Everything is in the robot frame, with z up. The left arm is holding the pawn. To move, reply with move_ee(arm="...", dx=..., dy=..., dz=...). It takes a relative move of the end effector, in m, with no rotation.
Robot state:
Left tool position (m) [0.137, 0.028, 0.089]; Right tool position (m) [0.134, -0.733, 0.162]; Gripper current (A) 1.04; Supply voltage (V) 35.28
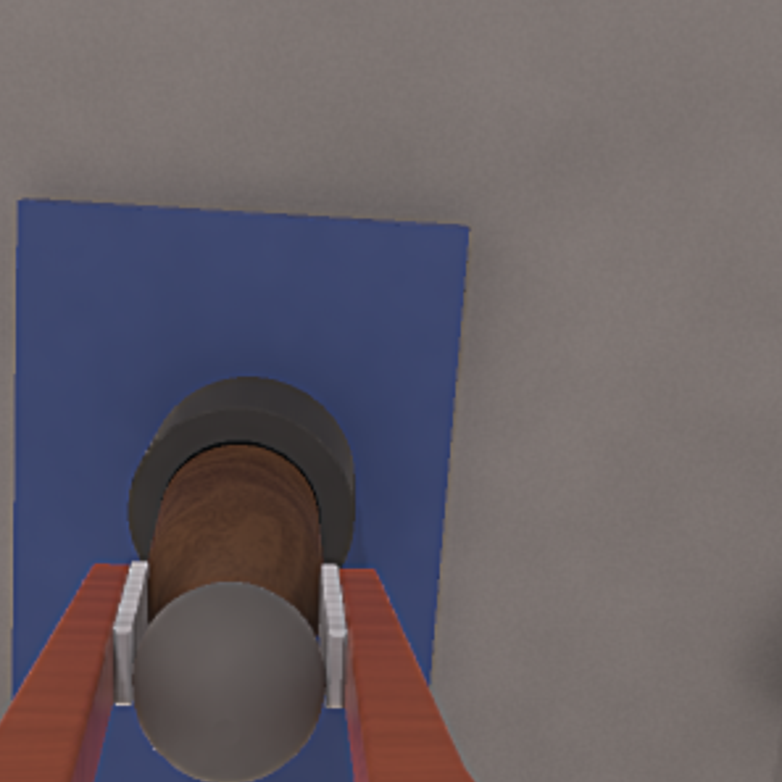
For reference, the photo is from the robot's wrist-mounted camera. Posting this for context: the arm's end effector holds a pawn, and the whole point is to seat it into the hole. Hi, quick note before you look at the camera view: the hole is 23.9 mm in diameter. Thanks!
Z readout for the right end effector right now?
0.162 m

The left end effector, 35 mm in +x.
move_ee(arm="left", dx=0.035, dy=0.000, dz=0.000)
